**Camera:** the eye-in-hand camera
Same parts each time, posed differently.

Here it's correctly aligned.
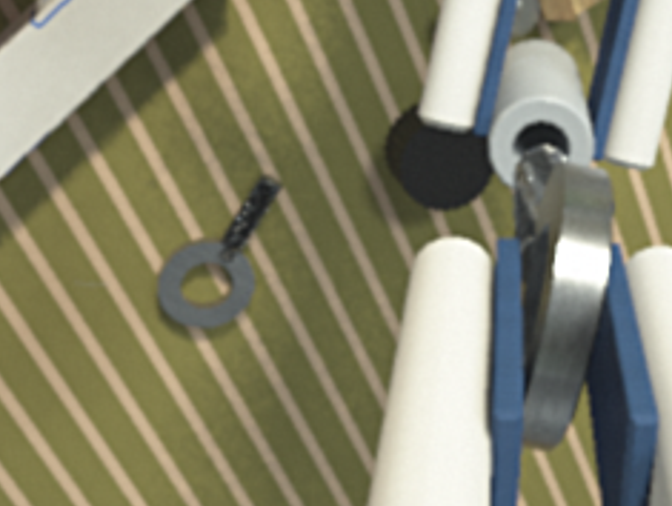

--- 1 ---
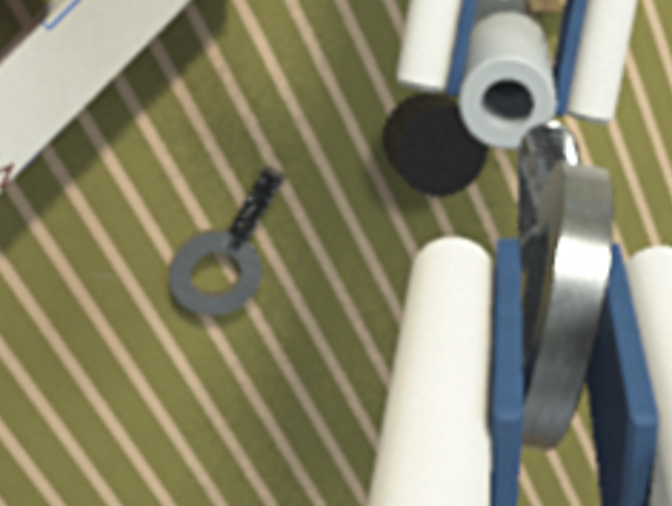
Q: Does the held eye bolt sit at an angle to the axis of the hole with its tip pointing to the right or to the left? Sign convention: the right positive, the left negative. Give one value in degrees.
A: 1

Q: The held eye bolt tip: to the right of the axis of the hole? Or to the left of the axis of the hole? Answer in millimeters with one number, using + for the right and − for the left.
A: 5.4

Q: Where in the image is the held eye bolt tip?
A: (548, 148)

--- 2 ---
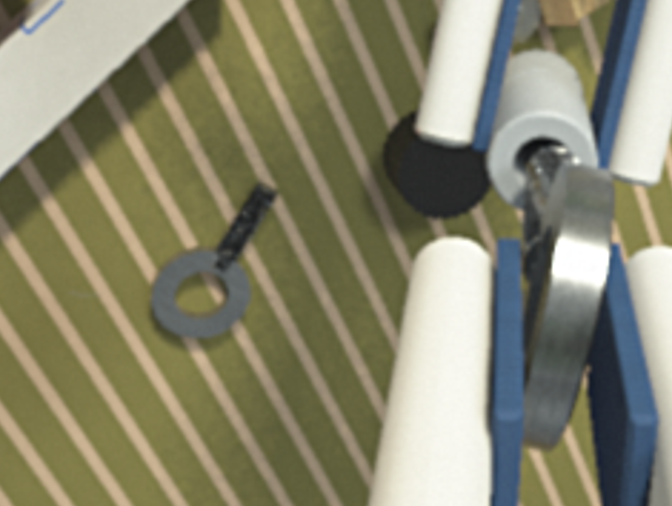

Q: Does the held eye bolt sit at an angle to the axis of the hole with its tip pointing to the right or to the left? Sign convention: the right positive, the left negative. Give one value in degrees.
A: 2

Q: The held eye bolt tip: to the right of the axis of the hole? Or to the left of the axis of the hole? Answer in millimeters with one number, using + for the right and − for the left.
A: 1.5

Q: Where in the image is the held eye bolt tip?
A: (555, 174)

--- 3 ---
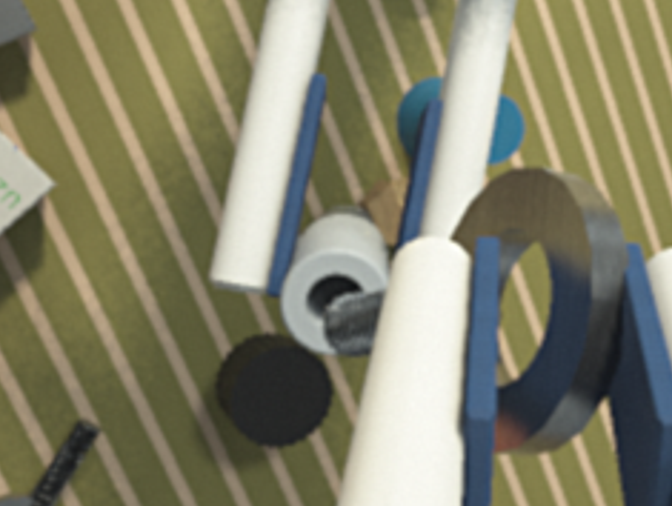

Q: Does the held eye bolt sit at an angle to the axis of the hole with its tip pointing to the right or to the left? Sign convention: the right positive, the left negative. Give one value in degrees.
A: -28

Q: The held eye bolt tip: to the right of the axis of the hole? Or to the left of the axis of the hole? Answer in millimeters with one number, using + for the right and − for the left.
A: 2.0

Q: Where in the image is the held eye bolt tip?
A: (349, 325)

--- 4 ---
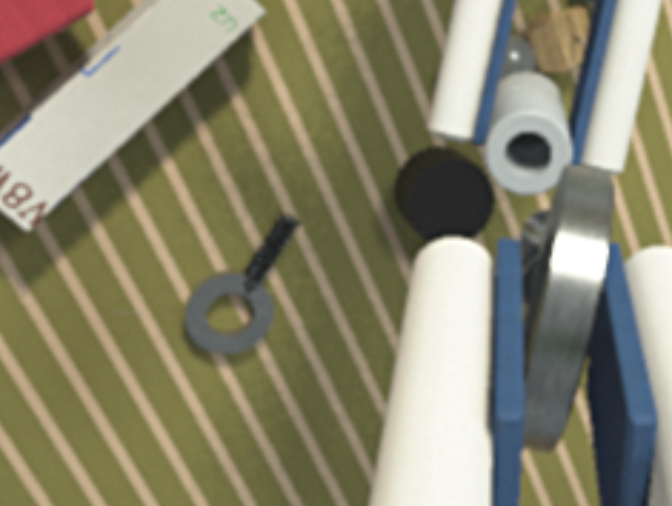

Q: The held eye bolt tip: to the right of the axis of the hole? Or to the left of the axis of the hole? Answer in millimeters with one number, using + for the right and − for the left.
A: 2.3

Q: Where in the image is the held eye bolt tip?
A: (549, 236)

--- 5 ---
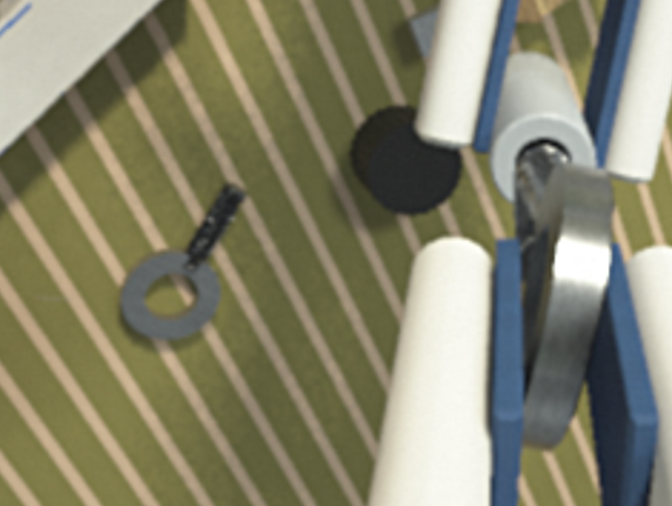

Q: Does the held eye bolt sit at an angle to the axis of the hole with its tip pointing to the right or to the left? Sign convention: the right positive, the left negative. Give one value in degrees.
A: 3

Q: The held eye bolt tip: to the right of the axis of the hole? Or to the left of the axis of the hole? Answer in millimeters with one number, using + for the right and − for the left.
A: -0.3

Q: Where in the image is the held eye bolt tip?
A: (543, 173)

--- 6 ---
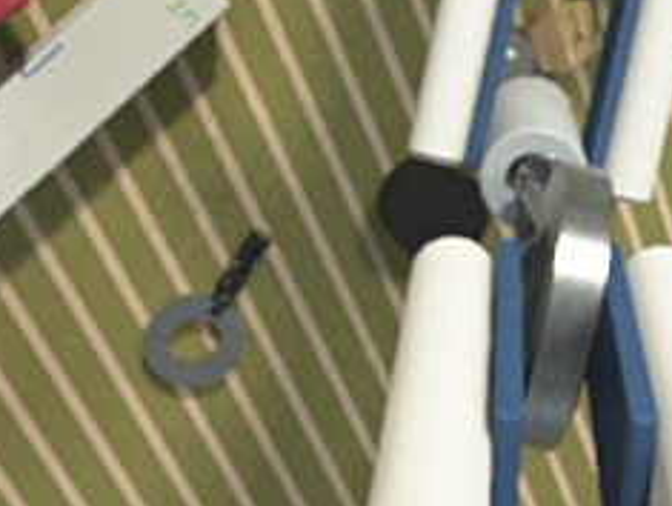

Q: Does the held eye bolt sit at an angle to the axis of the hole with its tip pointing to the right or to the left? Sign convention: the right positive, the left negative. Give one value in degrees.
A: 0

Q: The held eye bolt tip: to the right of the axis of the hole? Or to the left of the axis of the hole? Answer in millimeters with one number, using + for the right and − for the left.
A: 1.3

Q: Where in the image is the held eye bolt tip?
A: (543, 181)

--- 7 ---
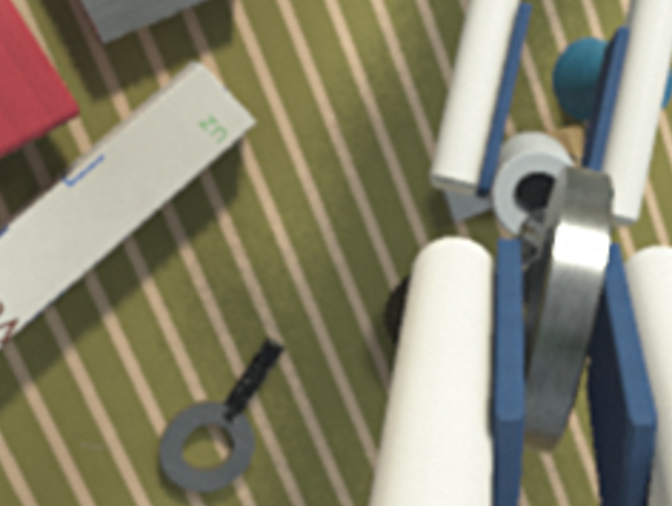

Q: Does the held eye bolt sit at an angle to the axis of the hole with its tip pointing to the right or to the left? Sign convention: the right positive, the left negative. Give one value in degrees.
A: 1

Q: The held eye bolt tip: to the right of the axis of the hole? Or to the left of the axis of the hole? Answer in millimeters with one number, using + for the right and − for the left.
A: -0.1

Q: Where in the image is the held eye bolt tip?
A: (546, 236)
